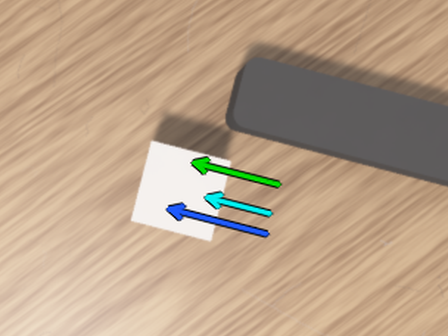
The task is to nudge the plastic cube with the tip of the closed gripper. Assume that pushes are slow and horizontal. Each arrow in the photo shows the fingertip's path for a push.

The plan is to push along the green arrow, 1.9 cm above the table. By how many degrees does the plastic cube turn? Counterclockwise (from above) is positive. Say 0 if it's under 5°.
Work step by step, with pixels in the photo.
The push goes from (278, 184) to (194, 162).
In the photo, it goes mostly left.
The center of mass is at (178, 189).
The push's line passes above the center of mass.
Pushing left, above the center of mass, turns it counterclockwise.
Answer: 27
